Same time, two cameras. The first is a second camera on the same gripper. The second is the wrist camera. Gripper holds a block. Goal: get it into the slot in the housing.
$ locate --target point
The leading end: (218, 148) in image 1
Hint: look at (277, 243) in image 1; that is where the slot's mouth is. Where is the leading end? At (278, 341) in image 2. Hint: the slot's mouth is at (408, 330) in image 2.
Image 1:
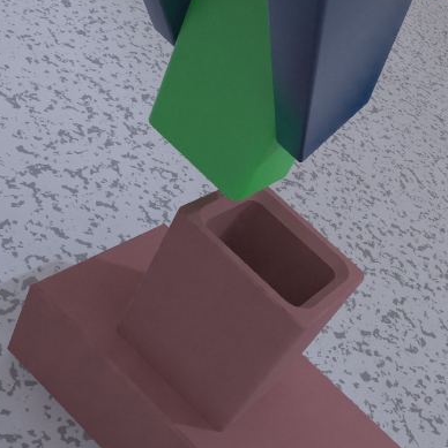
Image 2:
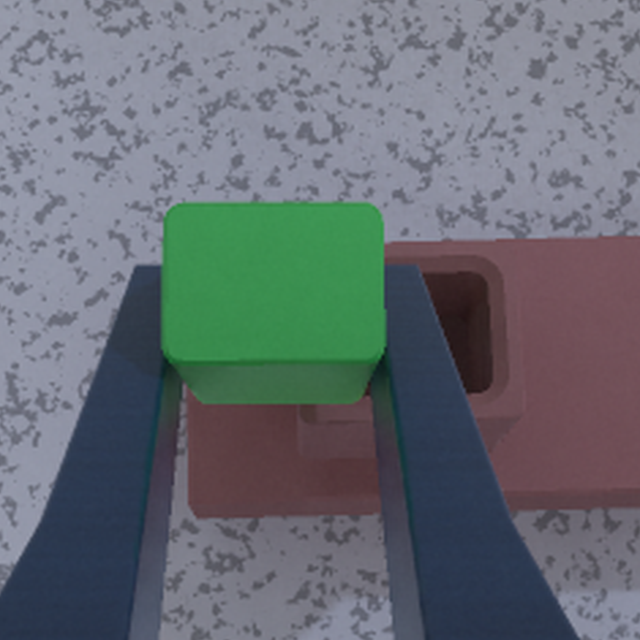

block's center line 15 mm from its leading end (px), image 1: (249, 83)
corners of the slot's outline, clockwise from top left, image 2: (322, 271), (489, 267), (496, 390), (326, 395)
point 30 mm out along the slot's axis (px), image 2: (424, 279)
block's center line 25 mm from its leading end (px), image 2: (276, 317)
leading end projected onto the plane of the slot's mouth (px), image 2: (279, 354)
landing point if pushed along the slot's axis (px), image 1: (199, 184)

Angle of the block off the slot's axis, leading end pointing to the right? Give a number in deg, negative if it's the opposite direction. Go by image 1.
2

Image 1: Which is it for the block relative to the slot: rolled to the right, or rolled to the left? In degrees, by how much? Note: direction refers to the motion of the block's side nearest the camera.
1° left

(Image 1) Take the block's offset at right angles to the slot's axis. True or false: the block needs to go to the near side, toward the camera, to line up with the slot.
True

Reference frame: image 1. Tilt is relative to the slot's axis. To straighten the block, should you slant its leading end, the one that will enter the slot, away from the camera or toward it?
toward

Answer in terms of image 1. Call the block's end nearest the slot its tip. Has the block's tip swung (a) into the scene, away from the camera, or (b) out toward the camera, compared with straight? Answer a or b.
a
